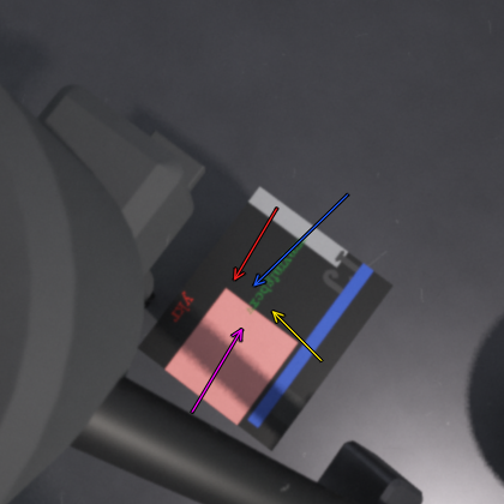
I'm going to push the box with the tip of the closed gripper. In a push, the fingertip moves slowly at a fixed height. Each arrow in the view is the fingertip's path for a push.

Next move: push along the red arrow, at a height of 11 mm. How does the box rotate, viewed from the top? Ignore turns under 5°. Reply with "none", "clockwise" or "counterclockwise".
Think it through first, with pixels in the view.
The push goes from (276, 208) to (234, 279).
In the view, it goes mostly down.
The center of mass is at (256, 313). Projected to the push's height, it's at (251, 311).
The push's line passes left of the center of mass.
Pushing down, left of the center of mass, turns it counterclockwise.
Answer: counterclockwise
